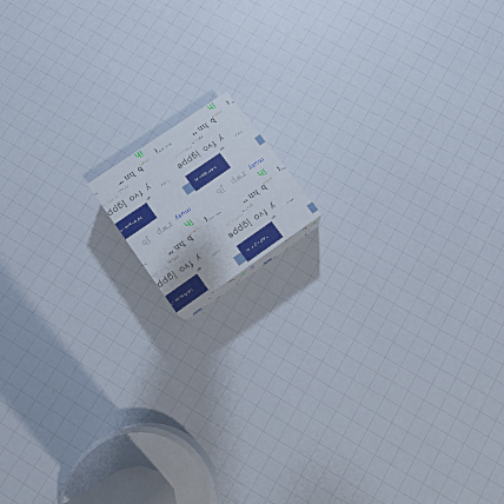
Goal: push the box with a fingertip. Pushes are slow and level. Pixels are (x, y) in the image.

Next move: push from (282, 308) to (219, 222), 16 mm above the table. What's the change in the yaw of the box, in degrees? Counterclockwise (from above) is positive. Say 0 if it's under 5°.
0
